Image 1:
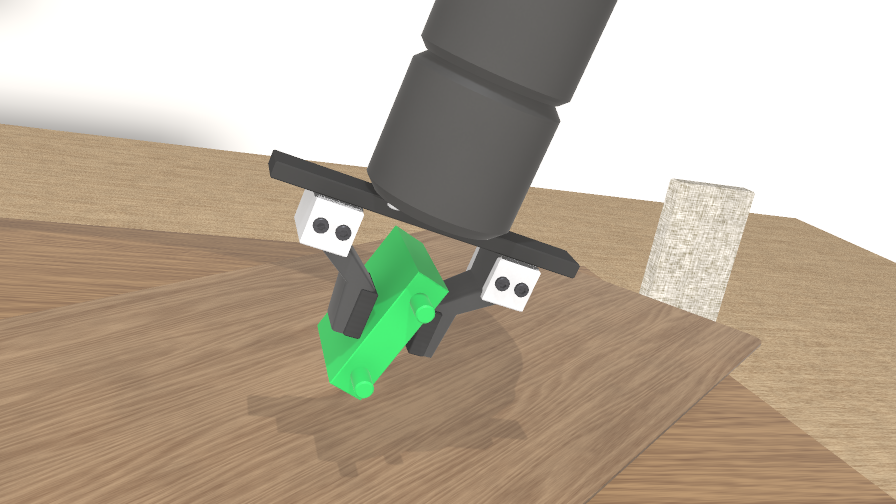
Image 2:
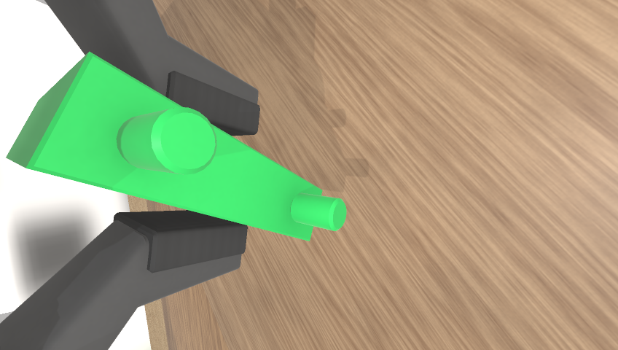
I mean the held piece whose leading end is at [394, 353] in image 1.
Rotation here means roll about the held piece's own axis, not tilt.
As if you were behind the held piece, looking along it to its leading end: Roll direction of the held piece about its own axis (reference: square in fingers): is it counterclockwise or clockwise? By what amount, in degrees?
counterclockwise, 15 degrees
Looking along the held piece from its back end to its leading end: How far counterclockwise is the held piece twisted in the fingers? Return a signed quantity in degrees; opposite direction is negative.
15
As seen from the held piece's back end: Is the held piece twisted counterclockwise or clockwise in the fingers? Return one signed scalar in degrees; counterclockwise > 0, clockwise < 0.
15
